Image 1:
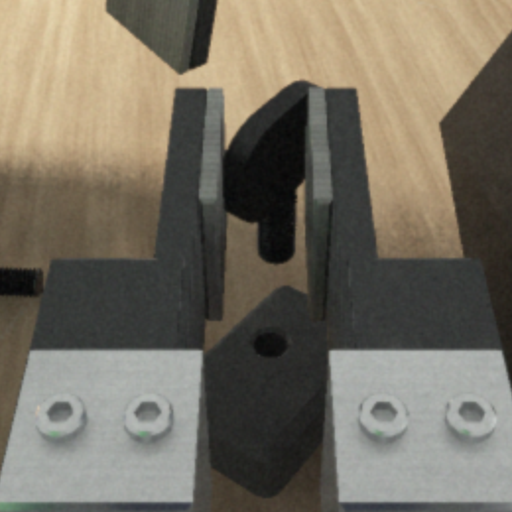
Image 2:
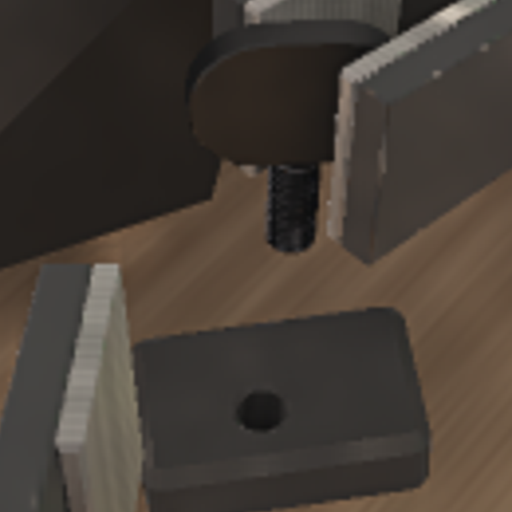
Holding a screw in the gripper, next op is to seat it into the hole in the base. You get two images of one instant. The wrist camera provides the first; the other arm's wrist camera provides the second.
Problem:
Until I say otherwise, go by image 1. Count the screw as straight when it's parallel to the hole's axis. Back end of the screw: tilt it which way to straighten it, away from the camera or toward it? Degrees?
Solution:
Away from the camera, 7°

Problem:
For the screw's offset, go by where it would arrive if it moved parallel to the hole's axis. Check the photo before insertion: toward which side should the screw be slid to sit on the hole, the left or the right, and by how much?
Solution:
The left, 0.7 mm

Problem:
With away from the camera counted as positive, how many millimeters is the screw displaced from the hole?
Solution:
-7.4 mm

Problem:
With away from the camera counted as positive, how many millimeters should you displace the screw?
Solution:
7.4 mm

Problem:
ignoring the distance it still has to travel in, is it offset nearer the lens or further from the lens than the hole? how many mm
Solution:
nearer the lens, 7.4 mm
